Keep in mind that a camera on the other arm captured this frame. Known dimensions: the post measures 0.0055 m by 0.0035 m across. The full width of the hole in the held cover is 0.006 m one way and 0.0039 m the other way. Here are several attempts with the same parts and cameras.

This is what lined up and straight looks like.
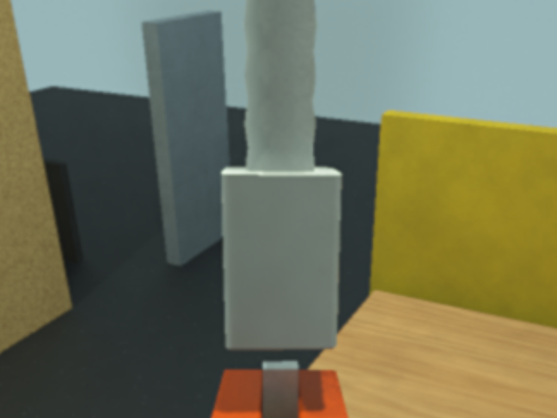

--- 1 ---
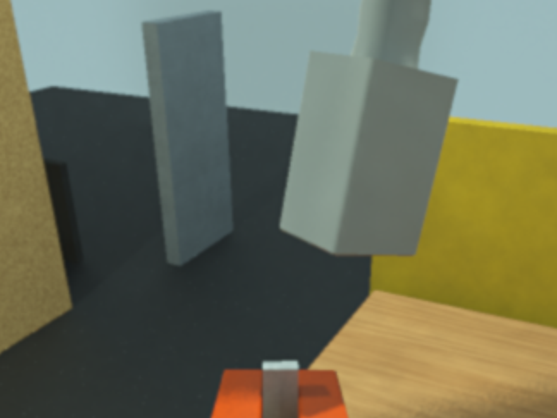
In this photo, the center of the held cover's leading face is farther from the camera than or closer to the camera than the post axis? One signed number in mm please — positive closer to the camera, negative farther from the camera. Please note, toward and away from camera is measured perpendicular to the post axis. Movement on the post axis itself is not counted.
-1
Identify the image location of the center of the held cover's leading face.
(347, 242)

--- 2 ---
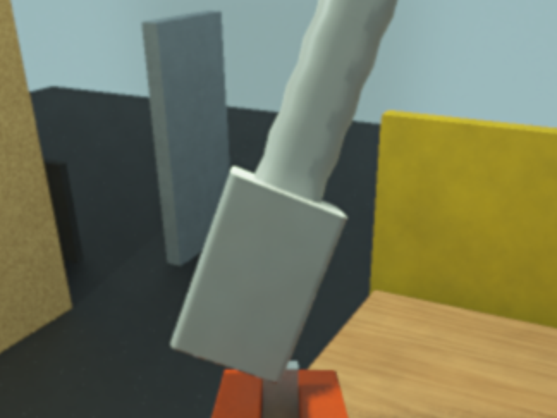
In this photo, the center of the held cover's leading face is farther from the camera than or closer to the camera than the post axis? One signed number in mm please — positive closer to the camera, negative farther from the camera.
+5
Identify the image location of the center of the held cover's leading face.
(227, 351)

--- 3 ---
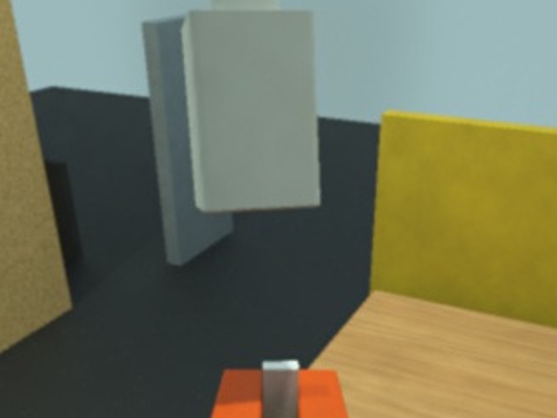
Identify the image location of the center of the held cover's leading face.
(255, 207)

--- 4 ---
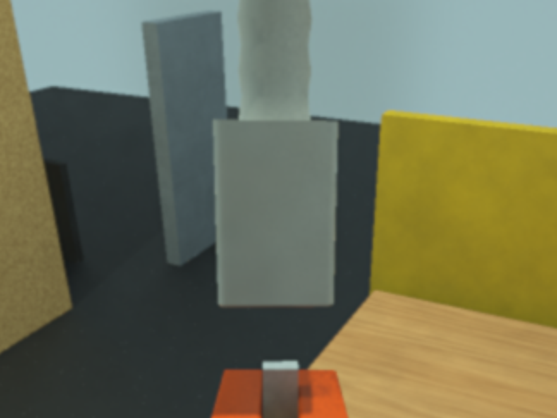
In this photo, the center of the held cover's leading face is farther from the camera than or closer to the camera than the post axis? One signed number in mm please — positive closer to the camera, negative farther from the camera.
+1
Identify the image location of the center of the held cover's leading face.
(275, 295)

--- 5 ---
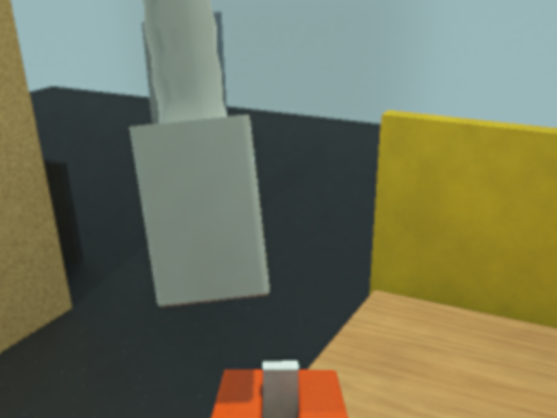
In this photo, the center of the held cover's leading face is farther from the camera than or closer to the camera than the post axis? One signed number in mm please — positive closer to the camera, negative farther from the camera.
-2
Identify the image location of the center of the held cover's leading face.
(216, 293)

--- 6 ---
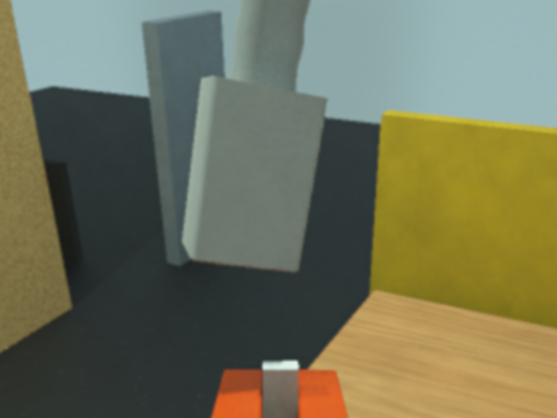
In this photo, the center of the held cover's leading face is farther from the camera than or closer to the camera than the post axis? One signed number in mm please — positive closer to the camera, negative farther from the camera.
-4
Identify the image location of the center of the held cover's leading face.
(238, 257)
